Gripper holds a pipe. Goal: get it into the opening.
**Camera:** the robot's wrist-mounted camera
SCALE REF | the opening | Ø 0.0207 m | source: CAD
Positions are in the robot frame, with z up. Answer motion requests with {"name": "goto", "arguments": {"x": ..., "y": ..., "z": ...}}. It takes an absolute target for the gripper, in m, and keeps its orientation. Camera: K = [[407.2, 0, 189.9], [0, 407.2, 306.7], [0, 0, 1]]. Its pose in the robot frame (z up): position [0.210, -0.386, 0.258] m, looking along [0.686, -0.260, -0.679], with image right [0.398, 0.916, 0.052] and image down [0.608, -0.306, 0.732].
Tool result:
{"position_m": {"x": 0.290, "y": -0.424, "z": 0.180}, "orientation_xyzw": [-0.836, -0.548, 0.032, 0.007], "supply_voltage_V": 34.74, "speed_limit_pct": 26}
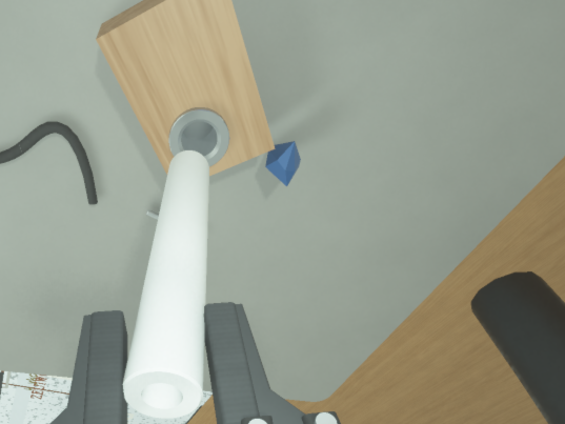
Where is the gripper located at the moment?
{"x": 0.290, "y": -0.424, "z": 0.180}
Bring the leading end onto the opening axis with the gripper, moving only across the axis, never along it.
{"name": "goto", "arguments": {"x": 0.297, "y": -0.418, "z": 0.180}}
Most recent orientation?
[-0.836, -0.548, 0.032, 0.007]
